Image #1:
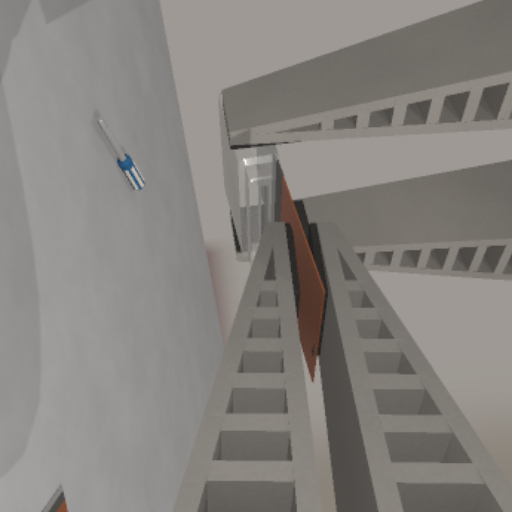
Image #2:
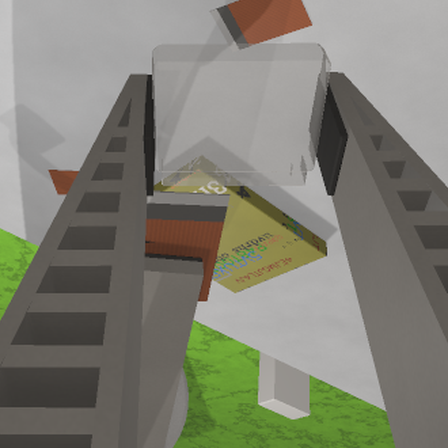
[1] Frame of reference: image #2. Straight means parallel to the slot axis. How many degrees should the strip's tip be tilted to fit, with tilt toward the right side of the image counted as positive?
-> -6.2°
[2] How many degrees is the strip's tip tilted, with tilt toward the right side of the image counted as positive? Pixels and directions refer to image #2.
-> 6.2°
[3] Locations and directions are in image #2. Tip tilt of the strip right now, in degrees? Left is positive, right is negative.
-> -6.2°
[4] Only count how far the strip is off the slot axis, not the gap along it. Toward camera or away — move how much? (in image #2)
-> 1.8 mm away from the camera.
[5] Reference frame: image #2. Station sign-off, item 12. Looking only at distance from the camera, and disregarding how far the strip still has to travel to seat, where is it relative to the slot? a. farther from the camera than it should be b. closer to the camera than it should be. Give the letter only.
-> b
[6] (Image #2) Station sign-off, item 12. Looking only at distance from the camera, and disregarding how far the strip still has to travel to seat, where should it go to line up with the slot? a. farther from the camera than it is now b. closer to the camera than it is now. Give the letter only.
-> a
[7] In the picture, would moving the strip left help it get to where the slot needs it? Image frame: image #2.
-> No
